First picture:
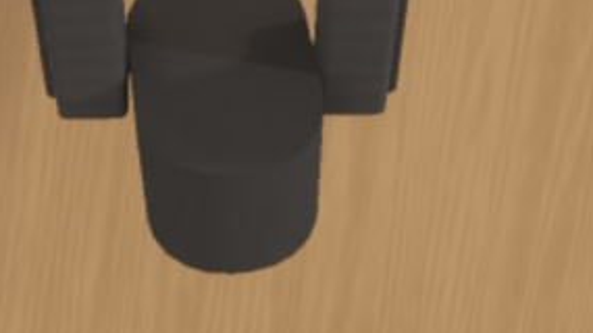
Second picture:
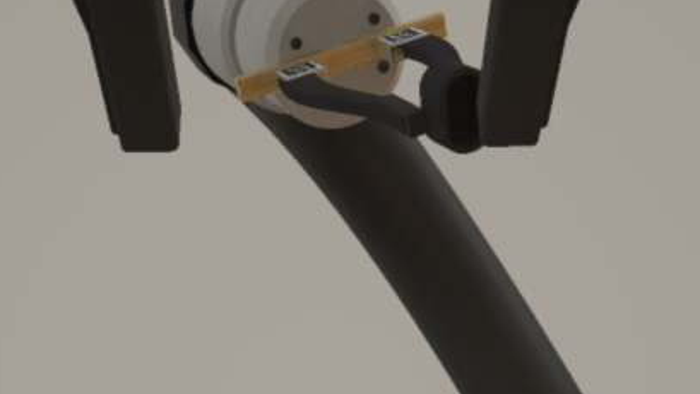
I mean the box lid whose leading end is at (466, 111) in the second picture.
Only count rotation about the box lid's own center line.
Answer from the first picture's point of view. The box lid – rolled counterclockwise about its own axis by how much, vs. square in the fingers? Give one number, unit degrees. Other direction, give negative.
7

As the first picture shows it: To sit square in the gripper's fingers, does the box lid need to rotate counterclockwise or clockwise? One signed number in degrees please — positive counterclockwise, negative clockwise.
-7

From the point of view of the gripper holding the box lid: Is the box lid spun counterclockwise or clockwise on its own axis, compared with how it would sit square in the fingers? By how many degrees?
Counterclockwise, 7°
